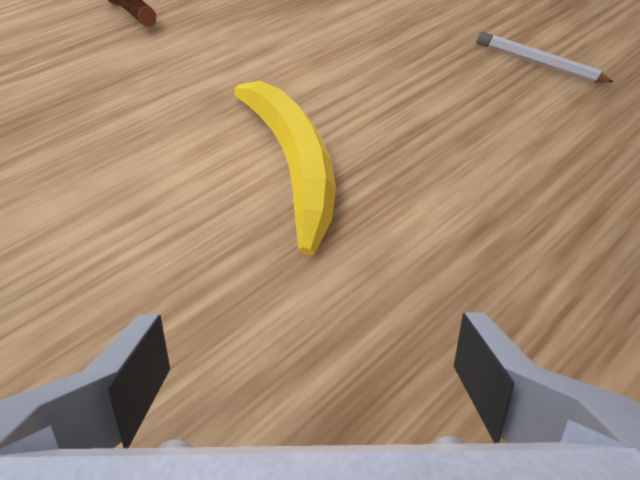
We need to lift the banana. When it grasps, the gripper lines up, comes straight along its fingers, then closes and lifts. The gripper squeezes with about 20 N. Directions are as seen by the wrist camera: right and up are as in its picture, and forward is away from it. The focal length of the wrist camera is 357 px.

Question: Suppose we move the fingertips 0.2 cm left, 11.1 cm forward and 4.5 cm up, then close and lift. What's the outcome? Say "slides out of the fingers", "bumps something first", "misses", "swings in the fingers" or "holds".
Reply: holds

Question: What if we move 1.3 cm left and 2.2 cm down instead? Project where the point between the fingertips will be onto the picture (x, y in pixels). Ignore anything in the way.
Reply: (266, 422)

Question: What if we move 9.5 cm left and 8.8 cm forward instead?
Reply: (135, 293)

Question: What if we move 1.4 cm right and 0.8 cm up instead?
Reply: (365, 311)

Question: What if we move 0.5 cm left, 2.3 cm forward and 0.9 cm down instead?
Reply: (300, 349)

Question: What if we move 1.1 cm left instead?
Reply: (271, 341)

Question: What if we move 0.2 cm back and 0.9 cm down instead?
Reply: (312, 377)

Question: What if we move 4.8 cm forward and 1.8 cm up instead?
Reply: (315, 264)
